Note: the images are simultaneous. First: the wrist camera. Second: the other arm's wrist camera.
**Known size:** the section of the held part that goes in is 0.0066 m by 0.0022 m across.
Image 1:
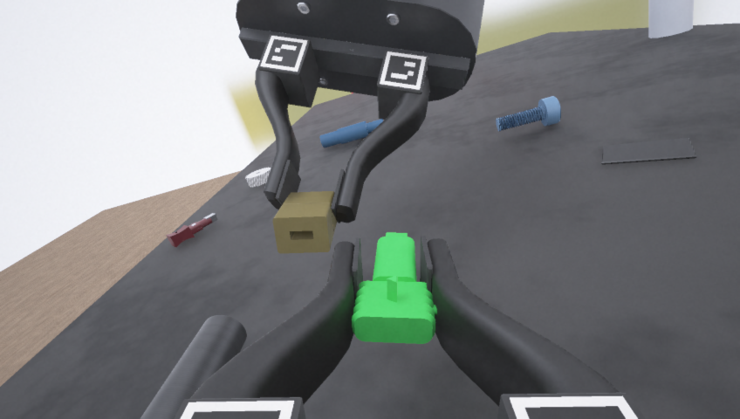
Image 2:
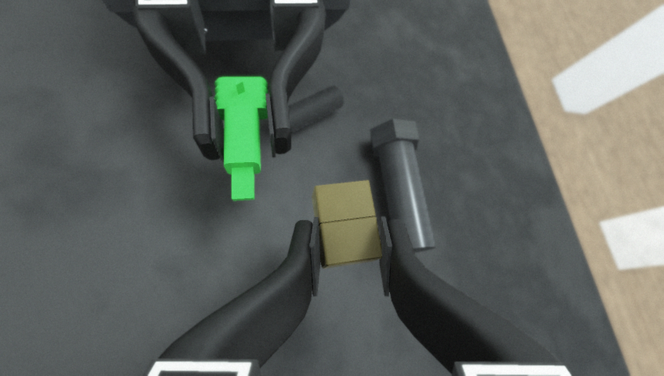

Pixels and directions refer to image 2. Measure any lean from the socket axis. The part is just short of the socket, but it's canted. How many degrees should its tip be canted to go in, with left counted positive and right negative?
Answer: -3.5°

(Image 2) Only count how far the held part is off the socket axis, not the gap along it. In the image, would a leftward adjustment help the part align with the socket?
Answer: No
